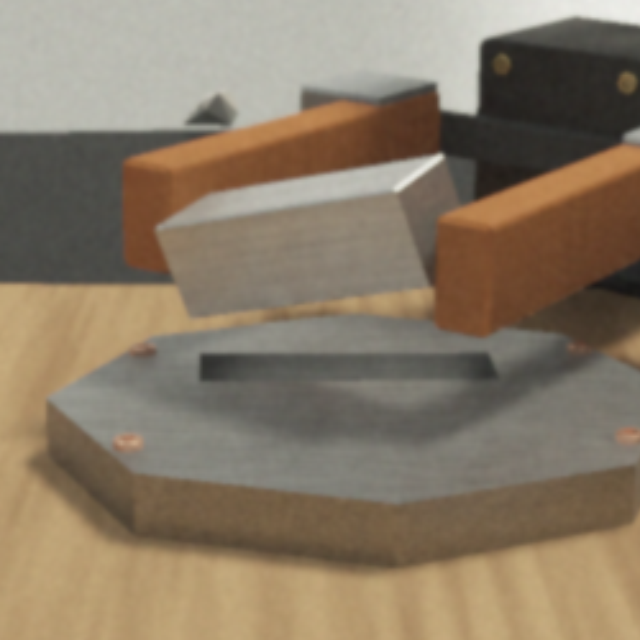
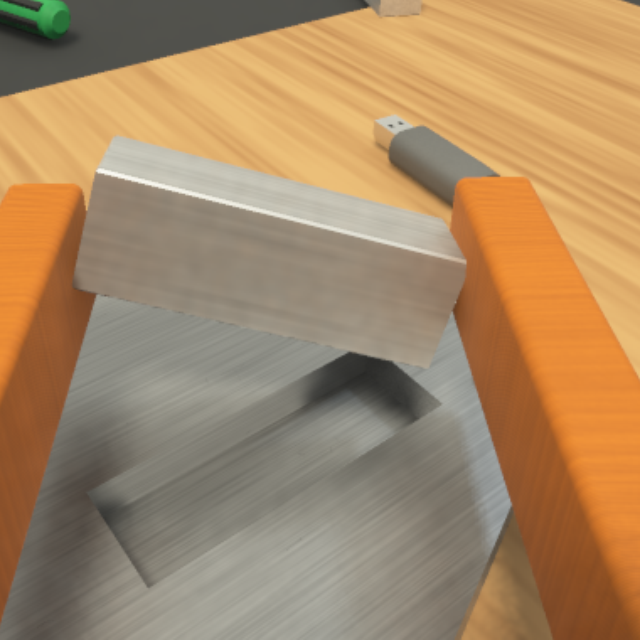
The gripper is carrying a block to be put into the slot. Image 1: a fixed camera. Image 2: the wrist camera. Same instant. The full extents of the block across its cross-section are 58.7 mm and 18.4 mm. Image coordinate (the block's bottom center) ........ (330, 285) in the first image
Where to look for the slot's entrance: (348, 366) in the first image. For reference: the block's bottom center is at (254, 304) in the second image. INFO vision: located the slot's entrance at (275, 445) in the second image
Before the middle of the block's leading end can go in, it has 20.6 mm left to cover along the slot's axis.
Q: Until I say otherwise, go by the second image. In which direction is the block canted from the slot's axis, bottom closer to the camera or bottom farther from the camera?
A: closer

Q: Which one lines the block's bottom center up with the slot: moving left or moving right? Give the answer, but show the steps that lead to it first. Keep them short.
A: Bottom at (254, 304), slot at (275, 445)
Gap along the axis ≈ 20.6 mm
Pushed straight in, it lands at (254, 389)
Its miss has a component of 21.4 px left
Scale that way ≈ 5.63 px/mm
Offset = 21.4 / 5.63 = 3.8 mm
Final answer: right

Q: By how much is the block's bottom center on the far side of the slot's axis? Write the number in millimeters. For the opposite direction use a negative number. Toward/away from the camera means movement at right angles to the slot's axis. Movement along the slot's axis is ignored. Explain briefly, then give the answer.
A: The second image: bottom at (254, 304), slot at (275, 445)
The first image: bottom at (330, 285), slot at (348, 366)
Let g be the gap along the axis, d the offset away from the second image's camera, and s the offset to the right in the second image
s ≈ -3.8 mm
In the second image it looks 23.1 mm out along the axis: 0.64 g + 0.77 d + 0.02 s = 23.1
In the first image it looks 16.1 mm out along the axis: 0.96 g - 0.24 d + 0.15 s = 16.1
Solving: g = 20.6 mm, d = 13.0 mm
Final answer: 13.0

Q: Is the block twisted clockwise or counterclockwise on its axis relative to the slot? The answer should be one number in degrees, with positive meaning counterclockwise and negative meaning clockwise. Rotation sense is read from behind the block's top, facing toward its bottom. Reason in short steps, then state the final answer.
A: Across its bottom, its midline runs from (84, 265) to (413, 341)
Matched to the slot, that would run from (100, 323) to (369, 290)
So it's rolled about 36° clockwise
Final answer: -36

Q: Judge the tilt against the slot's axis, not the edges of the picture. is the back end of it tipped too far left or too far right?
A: right

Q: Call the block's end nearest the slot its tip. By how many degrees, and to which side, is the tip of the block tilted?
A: 15° to the left
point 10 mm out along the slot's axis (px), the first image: (349, 320)
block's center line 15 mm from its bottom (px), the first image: (305, 216)
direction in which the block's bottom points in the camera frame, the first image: [0.28, 0.90, 0.32]
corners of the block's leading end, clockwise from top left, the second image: (93, 243), (404, 317), (424, 368), (74, 289)
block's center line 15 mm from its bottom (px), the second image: (278, 225)
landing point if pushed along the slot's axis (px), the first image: (329, 384)
